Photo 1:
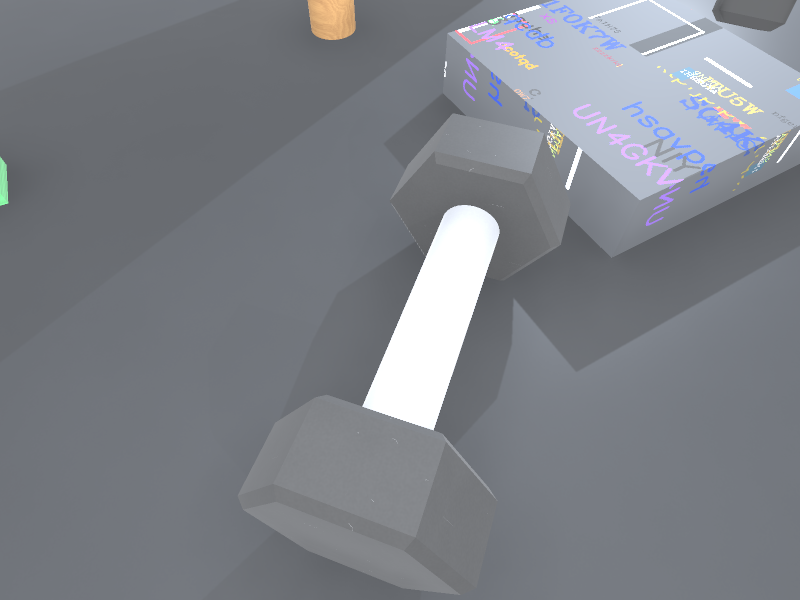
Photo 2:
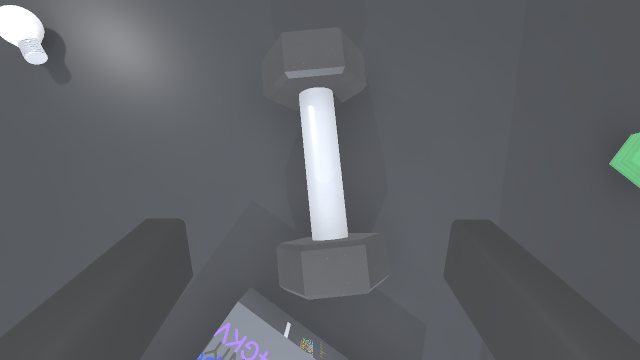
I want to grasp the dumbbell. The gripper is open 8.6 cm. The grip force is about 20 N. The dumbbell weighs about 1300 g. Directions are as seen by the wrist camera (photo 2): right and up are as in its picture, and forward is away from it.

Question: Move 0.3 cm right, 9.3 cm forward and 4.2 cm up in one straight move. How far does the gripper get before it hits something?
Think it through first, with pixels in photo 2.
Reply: Path of the gripper's tip: (318, 247) to (323, 150)
Height above the table: 13.1 cm to 4.3 cm
Nothing is in the way.
Answer: All the way
